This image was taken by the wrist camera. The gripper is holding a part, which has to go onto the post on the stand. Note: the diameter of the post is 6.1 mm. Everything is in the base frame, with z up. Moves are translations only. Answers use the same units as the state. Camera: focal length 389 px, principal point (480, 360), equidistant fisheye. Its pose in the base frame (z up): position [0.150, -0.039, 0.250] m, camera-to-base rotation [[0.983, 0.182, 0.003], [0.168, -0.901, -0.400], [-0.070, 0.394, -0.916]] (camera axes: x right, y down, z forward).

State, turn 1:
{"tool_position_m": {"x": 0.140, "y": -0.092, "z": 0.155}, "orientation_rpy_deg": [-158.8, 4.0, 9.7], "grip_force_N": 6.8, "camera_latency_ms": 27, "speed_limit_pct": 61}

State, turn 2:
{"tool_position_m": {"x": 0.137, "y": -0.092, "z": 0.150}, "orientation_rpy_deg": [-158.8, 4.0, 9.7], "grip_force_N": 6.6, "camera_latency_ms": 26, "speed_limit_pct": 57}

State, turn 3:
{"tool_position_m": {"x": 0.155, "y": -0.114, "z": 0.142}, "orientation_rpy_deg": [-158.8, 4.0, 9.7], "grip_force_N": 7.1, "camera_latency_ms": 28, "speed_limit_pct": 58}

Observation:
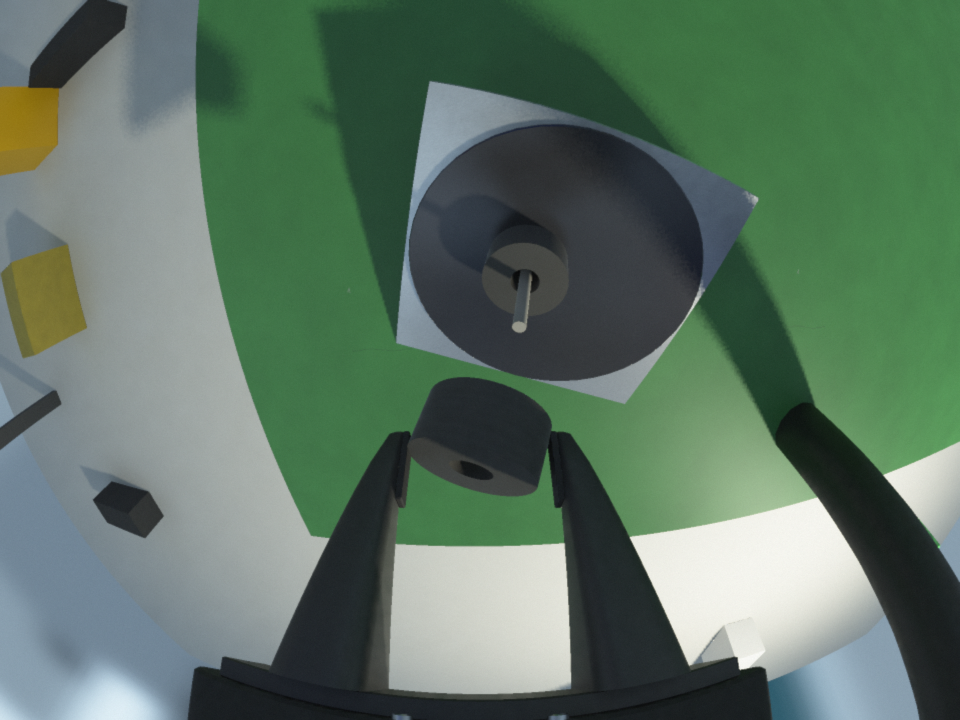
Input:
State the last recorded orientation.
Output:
[-158.8, 4.0, 9.7]
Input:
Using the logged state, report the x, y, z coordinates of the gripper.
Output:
{"x": 0.155, "y": -0.114, "z": 0.142}
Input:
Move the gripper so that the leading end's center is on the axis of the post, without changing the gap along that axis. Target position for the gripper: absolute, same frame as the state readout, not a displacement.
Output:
{"x": 0.161, "y": -0.113, "z": 0.143}
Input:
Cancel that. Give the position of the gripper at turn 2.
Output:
{"x": 0.137, "y": -0.092, "z": 0.150}
